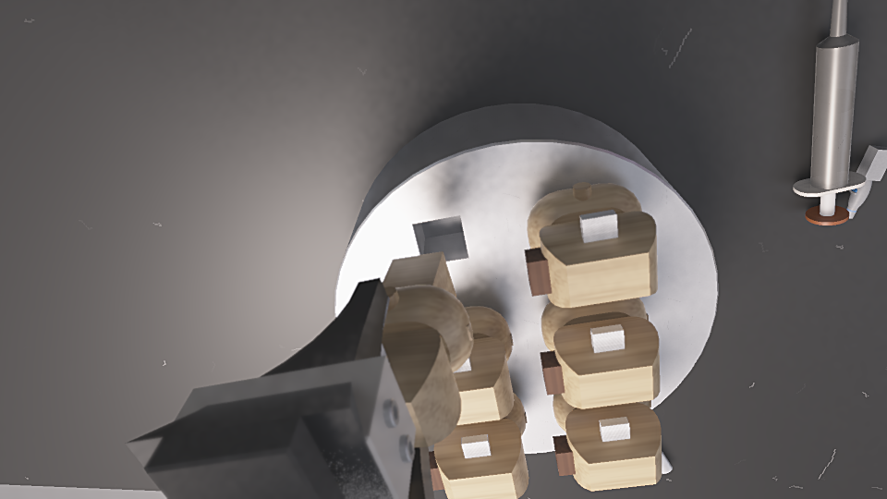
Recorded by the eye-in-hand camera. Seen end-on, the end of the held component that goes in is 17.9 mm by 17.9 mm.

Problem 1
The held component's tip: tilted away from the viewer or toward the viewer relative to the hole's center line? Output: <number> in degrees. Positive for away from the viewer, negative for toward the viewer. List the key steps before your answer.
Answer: If it were straight, the held component would be seen about 32° from end-on
It's seen about 36° from end-on
Its back end leans 36 - 32 = 4° away from the viewer, so its tip points toward the viewer
Answer: -4
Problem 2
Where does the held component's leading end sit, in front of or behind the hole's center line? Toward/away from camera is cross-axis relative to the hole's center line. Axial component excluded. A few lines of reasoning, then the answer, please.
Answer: Tip at [425, 276], hole at [440, 241]
Gap along the axis ≈ 21.8 mm
Pushed straight in, it lands at [427, 245]
Its miss has a component of 5.3 px away from the viewer
Scale that way ≈ 2.36 px/mm
Offset = 5.3 / 2.36 = 2.2 mm
Answer: behind
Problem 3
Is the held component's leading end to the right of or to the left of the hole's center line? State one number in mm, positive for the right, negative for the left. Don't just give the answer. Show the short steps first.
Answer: Tip at [425, 276], hole at [440, 241]
Gap along the axis ≈ 21.8 mm
Pushed straight in, it lands at [427, 245]
Its miss has a component of 12.5 px to the left
Scale that way ≈ 2.68 px/mm
Offset = 12.5 / 2.68 = 4.7 mm
Answer: -4.7
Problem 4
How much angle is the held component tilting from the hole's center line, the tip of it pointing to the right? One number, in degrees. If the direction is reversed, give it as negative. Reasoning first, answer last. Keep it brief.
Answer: Tip at [425, 276]
30 mm back along its center line: [406, 332]
If it were straight, that would be at [420, 329]
The difference has a component of 13.9 px to the left
At about 3.4 px/mm, that's 13.9 / 3.4 = 4.1 mm
Its back end leans asin(4.1 / 30) = 8° that way, so its tip points to the right
Answer: 8
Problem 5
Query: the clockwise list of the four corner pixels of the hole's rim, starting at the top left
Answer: [411, 223], [460, 215], [469, 258], [422, 265]
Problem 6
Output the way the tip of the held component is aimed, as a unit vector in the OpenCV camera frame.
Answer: [0.17, -0.52, 0.84]
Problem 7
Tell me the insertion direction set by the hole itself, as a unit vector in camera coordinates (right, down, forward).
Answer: [0.03, -0.48, 0.88]
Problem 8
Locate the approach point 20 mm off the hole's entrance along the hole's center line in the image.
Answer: [439, 268]
